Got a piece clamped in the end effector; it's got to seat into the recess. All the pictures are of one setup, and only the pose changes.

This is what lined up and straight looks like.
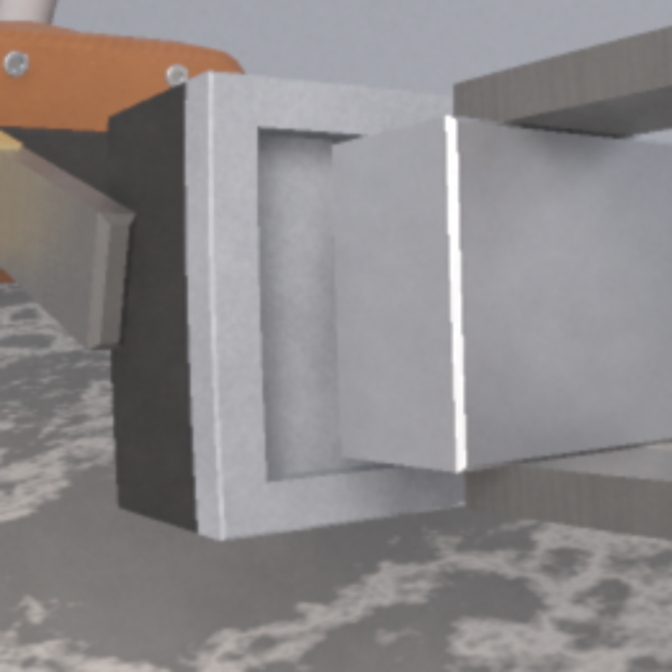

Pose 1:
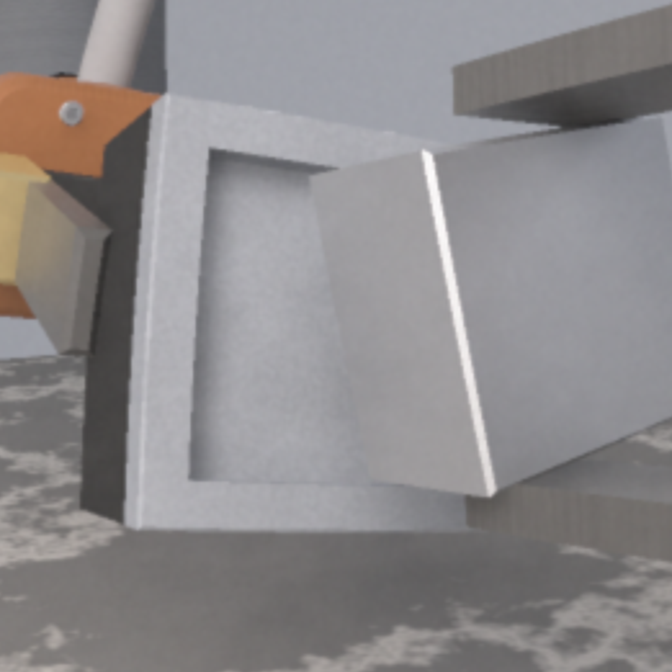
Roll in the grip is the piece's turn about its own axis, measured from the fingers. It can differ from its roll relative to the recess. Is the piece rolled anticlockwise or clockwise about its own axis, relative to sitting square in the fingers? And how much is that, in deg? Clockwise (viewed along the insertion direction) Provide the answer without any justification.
Anticlockwise, 11.4°
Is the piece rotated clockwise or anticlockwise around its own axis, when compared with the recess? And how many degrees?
Anticlockwise, 18.1°
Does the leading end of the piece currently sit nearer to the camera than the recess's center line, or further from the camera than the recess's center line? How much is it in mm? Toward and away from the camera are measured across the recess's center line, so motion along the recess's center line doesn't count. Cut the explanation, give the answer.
Further, 5.1 mm
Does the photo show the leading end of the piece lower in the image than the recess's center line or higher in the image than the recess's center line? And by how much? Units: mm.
Higher, 1.3 mm
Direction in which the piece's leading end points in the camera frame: [-0.67, 0.02, 0.74]
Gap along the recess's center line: 17.9 mm

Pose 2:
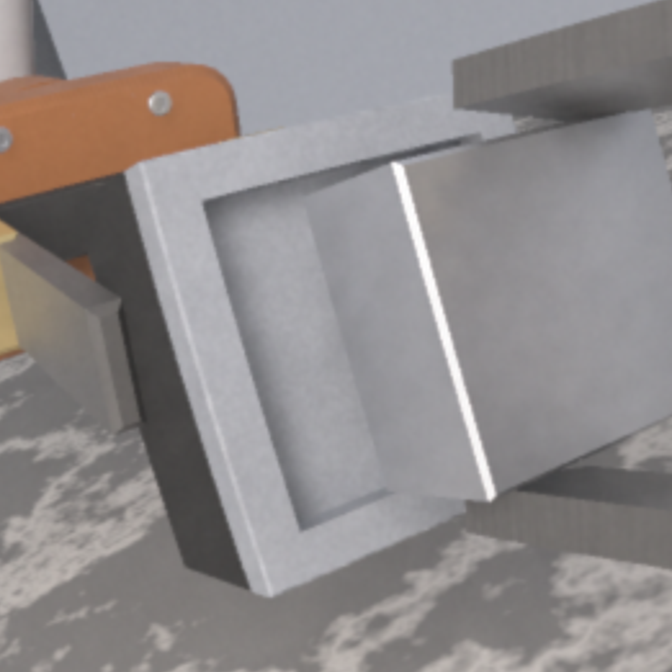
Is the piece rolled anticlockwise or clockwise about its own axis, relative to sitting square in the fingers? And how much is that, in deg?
Anticlockwise, 14.6°
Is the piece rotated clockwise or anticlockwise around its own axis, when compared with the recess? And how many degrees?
0.0°
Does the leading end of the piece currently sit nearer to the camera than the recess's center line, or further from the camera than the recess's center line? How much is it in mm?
Further, 2.8 mm
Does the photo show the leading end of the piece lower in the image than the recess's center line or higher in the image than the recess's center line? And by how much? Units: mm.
Higher, 0.5 mm
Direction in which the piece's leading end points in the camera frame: [-0.58, 0.08, 0.81]
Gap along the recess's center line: 11.6 mm

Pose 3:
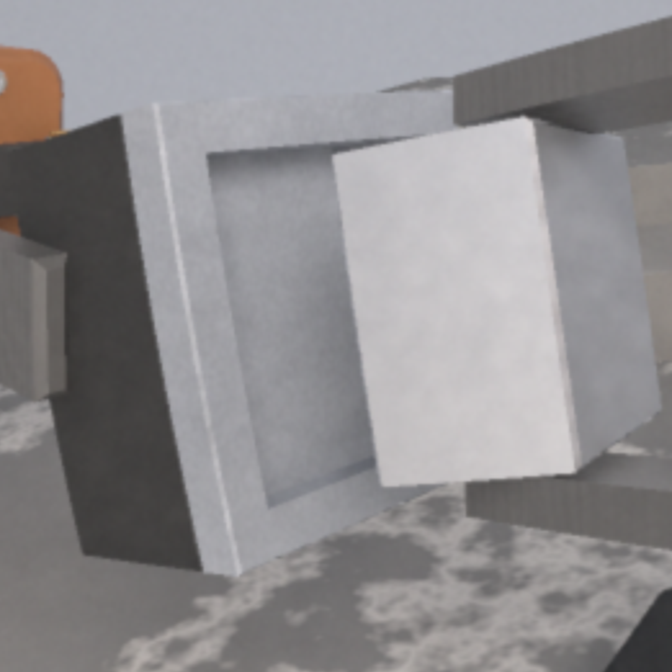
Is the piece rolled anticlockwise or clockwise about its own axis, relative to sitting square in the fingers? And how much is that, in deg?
Anticlockwise, 4.5°
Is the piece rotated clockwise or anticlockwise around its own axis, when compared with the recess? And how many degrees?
Clockwise, 3.1°
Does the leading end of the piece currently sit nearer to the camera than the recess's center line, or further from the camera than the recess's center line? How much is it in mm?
Nearer, 4.7 mm
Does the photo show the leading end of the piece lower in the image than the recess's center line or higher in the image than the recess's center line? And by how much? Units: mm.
Lower, 1.2 mm
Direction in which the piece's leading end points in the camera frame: [-0.93, 0.12, 0.33]
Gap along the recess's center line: 14.0 mm

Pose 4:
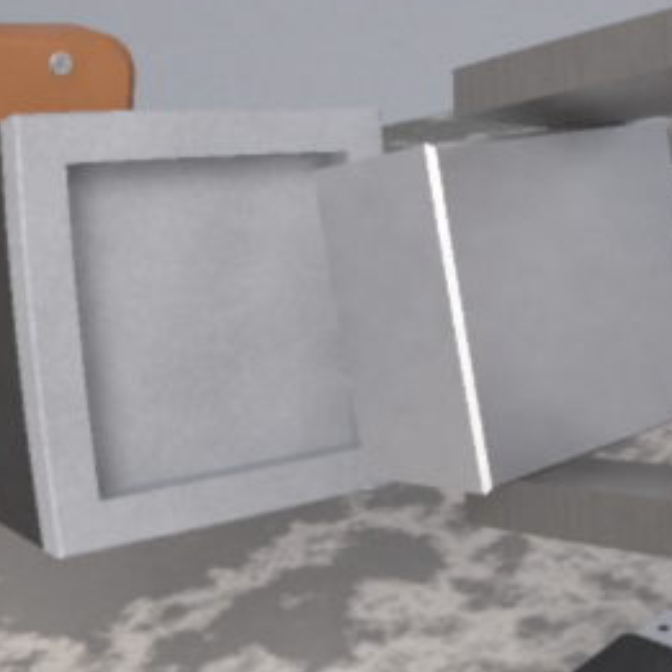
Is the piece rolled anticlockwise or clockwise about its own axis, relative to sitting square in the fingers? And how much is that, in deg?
Anticlockwise, 9.8°
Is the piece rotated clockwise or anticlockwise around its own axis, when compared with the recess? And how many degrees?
Anticlockwise, 4.8°
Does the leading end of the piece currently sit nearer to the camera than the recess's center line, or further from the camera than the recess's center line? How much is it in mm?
Further, 15.0 mm
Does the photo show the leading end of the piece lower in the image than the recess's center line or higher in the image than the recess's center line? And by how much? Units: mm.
Higher, 2.4 mm
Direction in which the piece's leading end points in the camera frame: [-0.67, 0.02, 0.74]
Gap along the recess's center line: 25.5 mm

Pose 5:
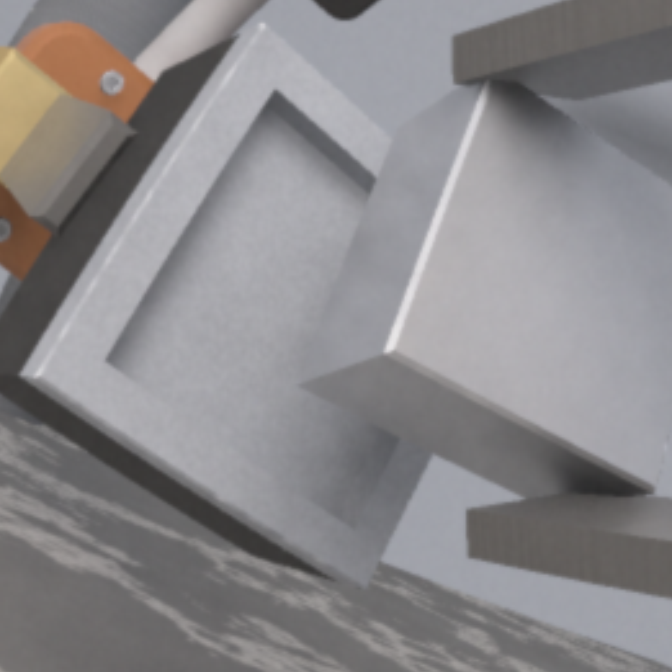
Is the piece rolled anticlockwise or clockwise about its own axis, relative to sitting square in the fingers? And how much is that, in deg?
Clockwise, 28.6°
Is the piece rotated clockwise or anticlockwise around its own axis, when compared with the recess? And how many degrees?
Anticlockwise, 6.0°
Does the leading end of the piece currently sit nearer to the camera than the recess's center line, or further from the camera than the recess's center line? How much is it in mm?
Further, 8.2 mm
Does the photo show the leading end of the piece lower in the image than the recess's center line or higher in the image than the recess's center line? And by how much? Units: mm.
Lower, 1.4 mm
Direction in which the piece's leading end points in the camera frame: [-0.57, 0.19, 0.80]
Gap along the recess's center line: 19.4 mm

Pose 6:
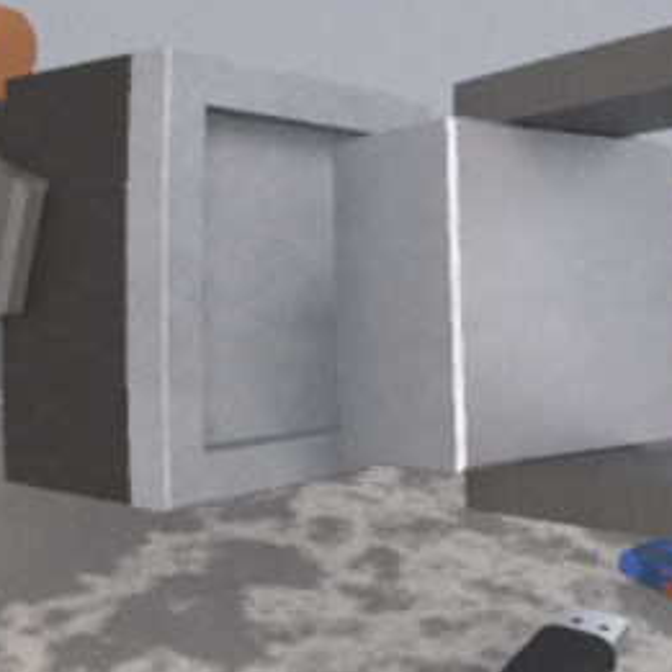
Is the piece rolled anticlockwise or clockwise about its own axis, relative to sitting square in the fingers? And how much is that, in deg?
0.0°
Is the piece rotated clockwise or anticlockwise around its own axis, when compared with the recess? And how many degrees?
0.0°
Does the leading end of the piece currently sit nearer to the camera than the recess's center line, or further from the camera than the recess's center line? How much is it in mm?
Nearer, 2.1 mm
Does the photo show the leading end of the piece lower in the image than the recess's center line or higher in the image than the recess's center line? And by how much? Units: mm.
Lower, 2.2 mm
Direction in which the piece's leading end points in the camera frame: [-0.67, 0.02, 0.74]
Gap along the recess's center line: 22.2 mm
